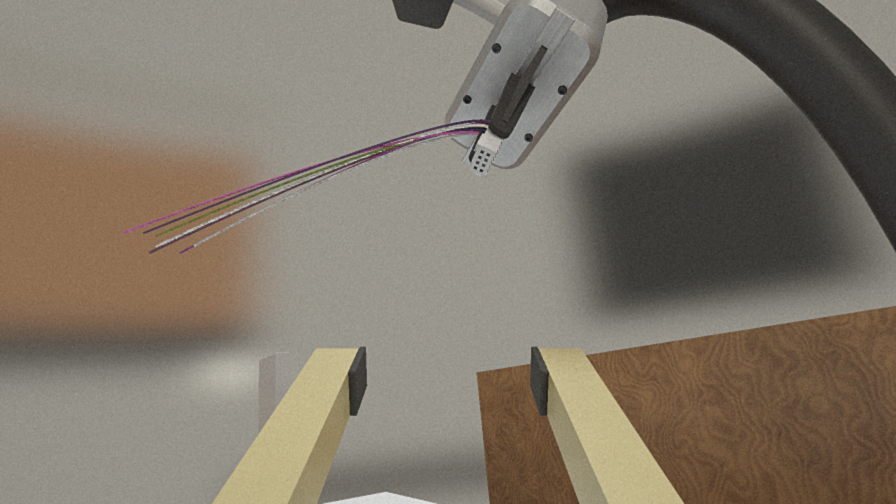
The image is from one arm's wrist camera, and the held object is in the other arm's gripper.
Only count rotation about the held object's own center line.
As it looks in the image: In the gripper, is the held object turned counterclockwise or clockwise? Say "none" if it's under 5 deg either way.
Counterclockwise
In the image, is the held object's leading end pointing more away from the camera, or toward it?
Toward
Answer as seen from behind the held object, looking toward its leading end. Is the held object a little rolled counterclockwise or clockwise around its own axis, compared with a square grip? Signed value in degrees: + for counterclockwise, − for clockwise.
-8.5
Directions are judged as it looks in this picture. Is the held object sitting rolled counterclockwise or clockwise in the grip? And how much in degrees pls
Counterclockwise, 8.5 deg
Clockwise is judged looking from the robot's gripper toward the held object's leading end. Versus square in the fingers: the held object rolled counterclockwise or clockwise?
Clockwise
